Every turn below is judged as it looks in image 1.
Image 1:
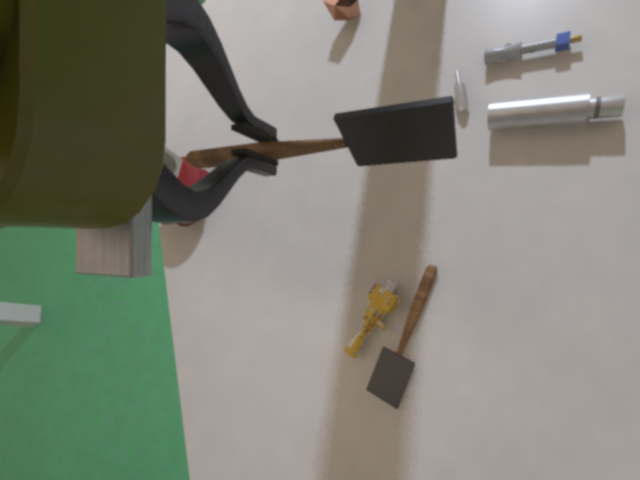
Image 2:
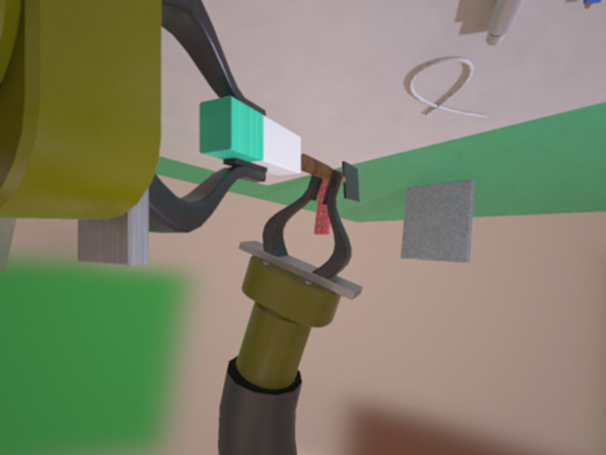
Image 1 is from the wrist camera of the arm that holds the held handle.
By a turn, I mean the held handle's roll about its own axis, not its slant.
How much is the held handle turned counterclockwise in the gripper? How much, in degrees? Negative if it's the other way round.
-22
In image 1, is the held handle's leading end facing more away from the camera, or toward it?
Away
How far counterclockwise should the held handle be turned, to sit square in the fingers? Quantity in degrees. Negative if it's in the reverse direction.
22
